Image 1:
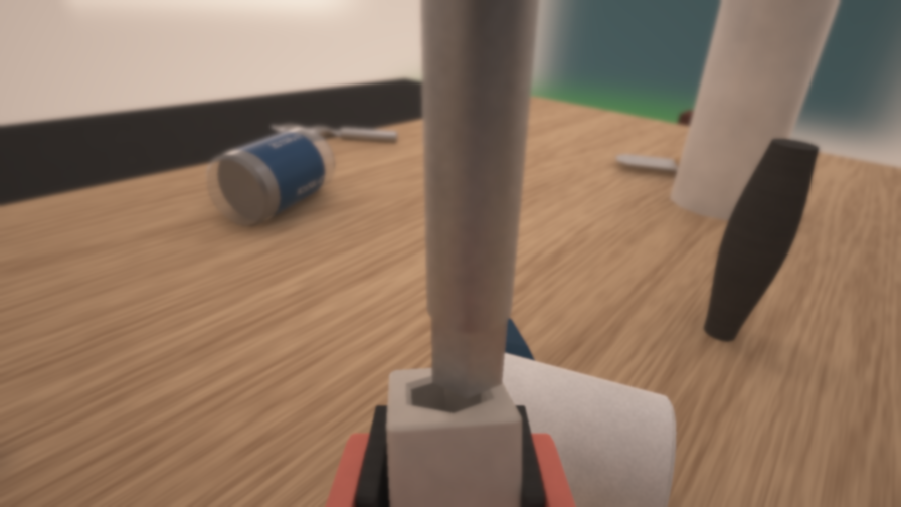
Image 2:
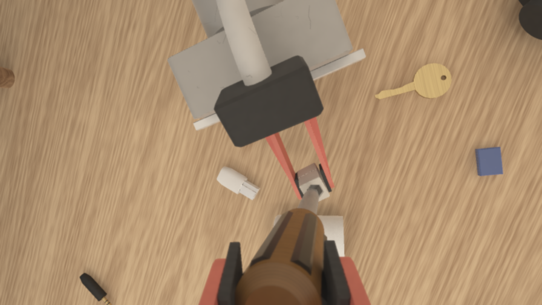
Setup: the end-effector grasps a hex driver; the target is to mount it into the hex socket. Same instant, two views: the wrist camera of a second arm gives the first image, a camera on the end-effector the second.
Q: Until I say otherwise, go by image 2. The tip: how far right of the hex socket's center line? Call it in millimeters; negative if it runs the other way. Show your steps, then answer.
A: Tip at [312, 194], hex socket at [314, 191]
Gap along the axis ≈ 2.1 mm
Pushed straight in, it lands at [311, 193]
Its miss has a component of 3.5 px left
Scale that way ≈ 1.56 px/mm
Offset = 3.5 / 1.56 = 2.2 mm
So: -2.2

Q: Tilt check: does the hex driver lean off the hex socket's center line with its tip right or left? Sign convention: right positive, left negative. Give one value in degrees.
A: +5

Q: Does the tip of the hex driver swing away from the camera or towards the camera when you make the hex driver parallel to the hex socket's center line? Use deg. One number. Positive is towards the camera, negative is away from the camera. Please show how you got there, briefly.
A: Tip at [312, 194]
50 mm back along its center line: [306, 212]
If it were straight, that would be at [324, 246]
The difference has a component of 32.2 px towards the camera
At about 1.78 px/mm, that's 32.2 / 1.78 = 18.1 mm
Its rear end leans asin(18.1 / 50) = 21° that way, so its tip points away from the camera
So: +21

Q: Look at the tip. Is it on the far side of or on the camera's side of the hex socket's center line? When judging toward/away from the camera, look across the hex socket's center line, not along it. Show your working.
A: Image 2: tip at [312, 194], hex socket at [314, 191]
Image 1: tip at [466, 372], hex socket at [448, 390]
Let g be the gap along the axis, d the offset away from image 2's camera, and s the offset to the right in image 2
s ≈ -2.3 mm
In image 2 it looks 1.6 mm out along the axis: 0.49 g + 0.87 d + 0.01 s = 1.6
In image 1 it looks 2.1 mm out along the axis: 0.91 g + 0.4 d + 0.07 s = 2.1
Solving: g = 2.2 mm, d = 0.6 mm
So: far side

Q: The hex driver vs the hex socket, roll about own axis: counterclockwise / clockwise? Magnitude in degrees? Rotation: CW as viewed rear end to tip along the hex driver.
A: clockwise, 8°

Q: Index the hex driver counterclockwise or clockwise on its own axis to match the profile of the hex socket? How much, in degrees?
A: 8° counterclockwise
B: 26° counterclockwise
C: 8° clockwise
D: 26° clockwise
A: A

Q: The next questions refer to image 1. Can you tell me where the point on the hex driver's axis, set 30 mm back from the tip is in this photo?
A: [475, 127]

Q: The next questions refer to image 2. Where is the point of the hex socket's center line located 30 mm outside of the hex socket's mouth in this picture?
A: [321, 217]

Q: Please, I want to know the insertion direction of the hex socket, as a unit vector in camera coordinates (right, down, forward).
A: [0.02, -0.35, 0.94]

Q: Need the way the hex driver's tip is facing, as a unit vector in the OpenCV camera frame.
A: [0.19, -0.02, 0.98]

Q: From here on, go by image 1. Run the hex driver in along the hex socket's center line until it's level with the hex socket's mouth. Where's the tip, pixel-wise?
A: [467, 389]

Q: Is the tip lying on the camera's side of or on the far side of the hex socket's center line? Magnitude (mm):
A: far side, 0.4 mm
